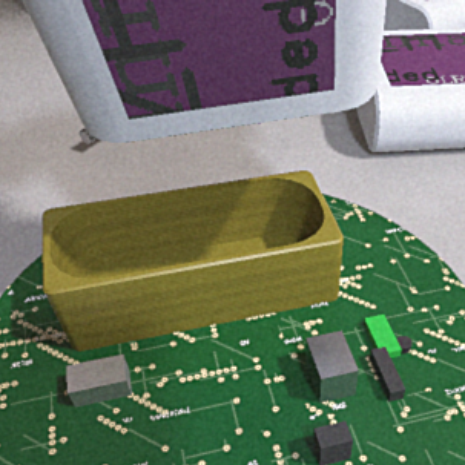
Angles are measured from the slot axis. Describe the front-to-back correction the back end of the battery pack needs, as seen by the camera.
Leaning away from the camera

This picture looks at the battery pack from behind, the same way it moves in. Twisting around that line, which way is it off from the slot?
Clockwise.

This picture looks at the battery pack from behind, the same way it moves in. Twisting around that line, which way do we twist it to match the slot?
Counterclockwise.

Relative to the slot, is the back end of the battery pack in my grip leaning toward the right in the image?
No

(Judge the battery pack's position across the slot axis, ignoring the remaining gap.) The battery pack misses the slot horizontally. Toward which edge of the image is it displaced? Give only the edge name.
right

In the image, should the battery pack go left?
Yes
